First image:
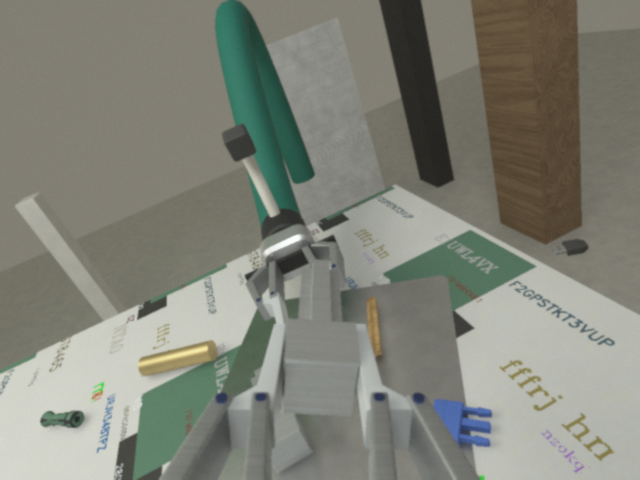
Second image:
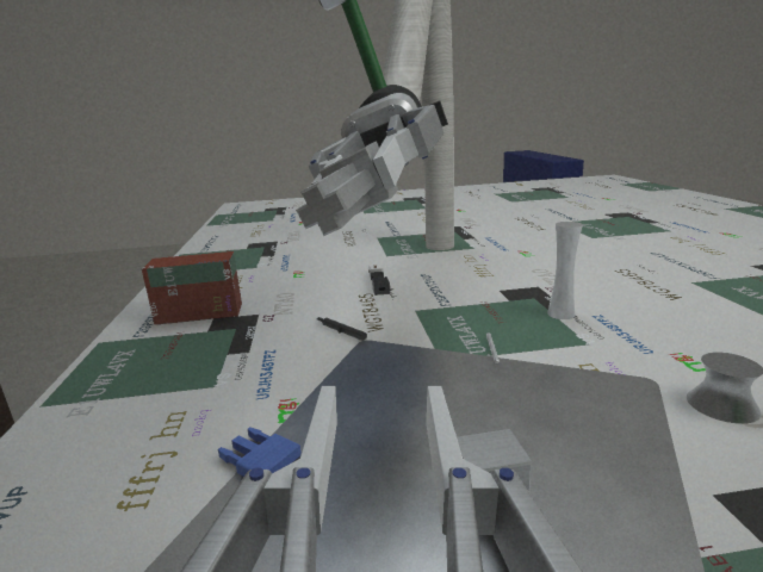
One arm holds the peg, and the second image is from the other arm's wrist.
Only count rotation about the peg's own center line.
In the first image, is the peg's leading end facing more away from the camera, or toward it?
Away

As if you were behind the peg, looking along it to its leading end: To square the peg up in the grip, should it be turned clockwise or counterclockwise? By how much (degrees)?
Counterclockwise, 4.6°

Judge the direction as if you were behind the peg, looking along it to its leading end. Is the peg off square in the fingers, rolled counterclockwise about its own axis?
No
